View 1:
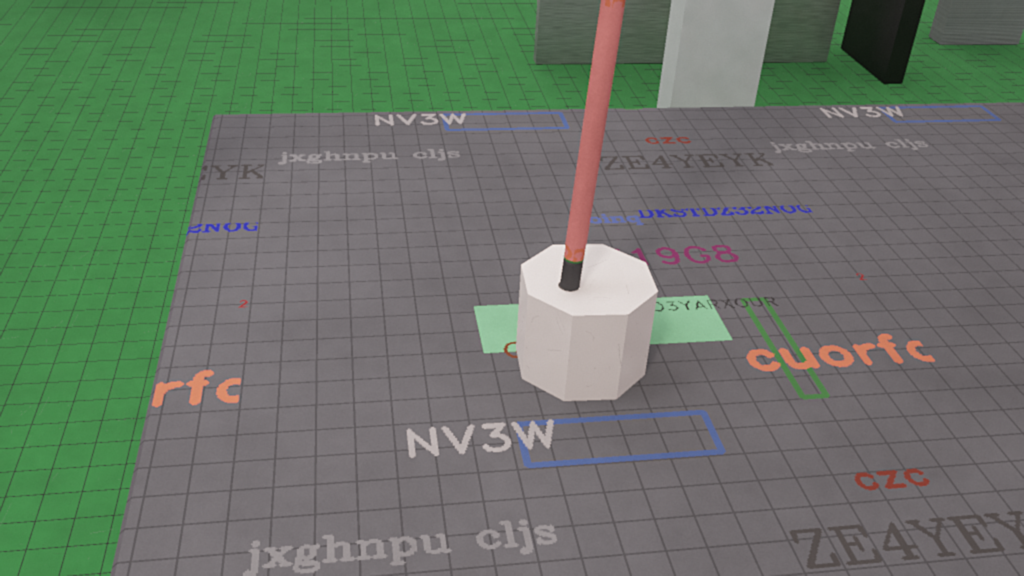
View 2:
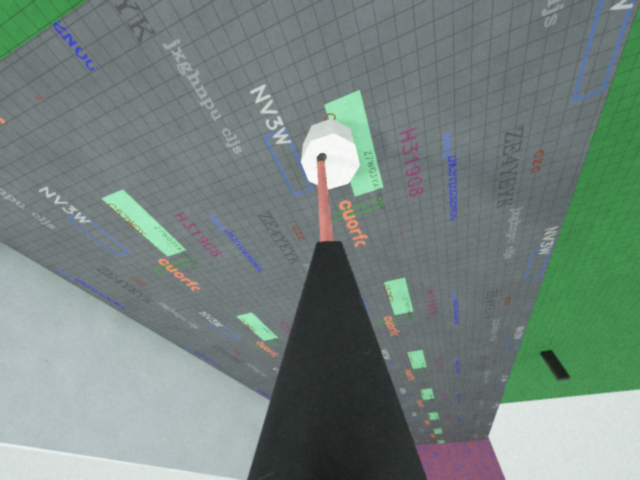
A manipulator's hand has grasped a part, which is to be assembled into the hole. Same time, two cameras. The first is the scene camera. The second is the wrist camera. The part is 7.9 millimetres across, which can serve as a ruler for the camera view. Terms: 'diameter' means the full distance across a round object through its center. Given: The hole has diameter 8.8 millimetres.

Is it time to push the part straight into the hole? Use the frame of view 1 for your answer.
Not yet. Tilt the part's back end 3° to the left, pivoting on its leading end. Move the part 2.0 mm away from the viewer. Then slide it straight in.
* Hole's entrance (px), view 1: (569, 285)
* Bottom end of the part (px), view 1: (569, 287)
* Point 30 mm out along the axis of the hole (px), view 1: (575, 218)
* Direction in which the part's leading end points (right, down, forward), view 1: [-0.10, 0.84, 0.53]
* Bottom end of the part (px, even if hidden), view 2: (320, 157)
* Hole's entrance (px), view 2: (322, 156)
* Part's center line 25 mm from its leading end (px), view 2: (321, 171)
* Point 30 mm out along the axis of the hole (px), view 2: (323, 172)
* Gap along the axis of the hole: 0.3 mm
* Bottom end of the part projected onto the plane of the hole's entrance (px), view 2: (320, 157)
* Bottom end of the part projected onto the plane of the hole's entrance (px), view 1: (569, 288)
